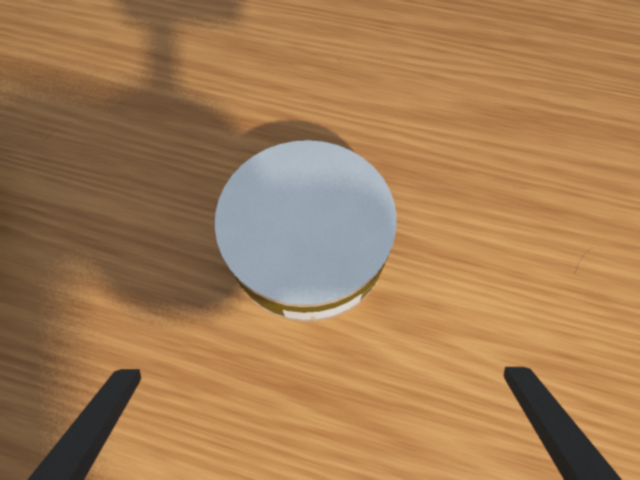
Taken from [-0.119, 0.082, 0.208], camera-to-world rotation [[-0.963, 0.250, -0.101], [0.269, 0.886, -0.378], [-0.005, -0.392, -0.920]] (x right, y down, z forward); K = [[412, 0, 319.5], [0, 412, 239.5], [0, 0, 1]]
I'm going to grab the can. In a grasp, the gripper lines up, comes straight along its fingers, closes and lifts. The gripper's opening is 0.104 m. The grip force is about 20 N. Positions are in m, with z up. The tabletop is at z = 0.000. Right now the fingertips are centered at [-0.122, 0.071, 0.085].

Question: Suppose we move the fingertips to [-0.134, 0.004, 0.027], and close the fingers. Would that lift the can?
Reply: Yes.
